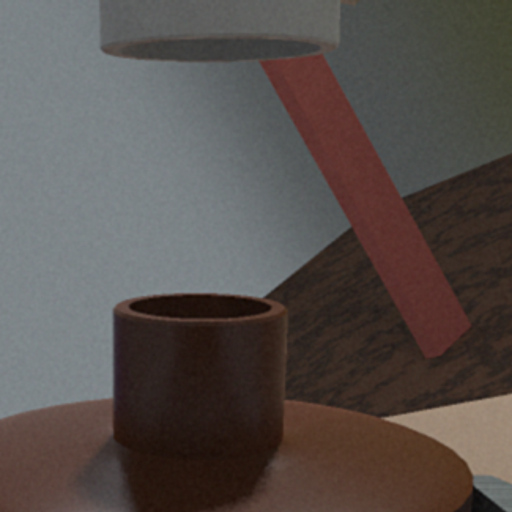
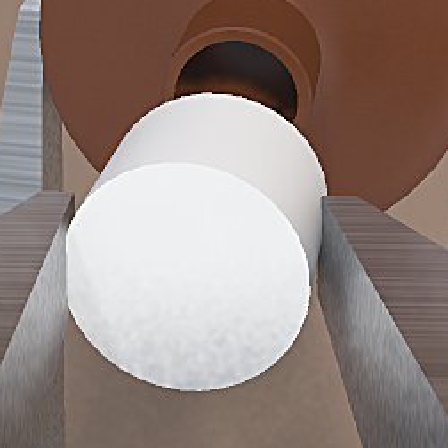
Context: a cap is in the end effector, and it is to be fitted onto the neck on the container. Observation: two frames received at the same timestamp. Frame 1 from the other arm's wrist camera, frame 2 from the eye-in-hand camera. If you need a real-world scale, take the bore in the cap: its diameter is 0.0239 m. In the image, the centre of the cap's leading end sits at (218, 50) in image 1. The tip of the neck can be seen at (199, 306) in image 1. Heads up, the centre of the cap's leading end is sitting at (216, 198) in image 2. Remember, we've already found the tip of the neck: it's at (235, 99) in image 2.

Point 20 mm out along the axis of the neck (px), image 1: (202, 141)
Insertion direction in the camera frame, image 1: [0.00, 0.95, 0.30]
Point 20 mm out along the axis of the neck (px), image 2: (215, 157)
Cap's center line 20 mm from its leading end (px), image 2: (189, 265)
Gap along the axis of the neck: 30.4 mm
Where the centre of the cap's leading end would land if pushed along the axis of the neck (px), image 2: (247, 104)
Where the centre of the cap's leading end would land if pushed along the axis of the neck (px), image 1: (213, 307)
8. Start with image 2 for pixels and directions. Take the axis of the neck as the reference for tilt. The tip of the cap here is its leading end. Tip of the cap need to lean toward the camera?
Yes
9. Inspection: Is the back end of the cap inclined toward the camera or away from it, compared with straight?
The back end is inclined 4° toward the camera.
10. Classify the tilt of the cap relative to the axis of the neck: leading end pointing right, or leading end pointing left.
Right
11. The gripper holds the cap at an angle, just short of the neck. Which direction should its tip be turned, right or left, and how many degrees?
Left, 2 degrees
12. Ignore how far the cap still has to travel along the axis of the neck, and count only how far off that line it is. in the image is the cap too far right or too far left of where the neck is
too far right
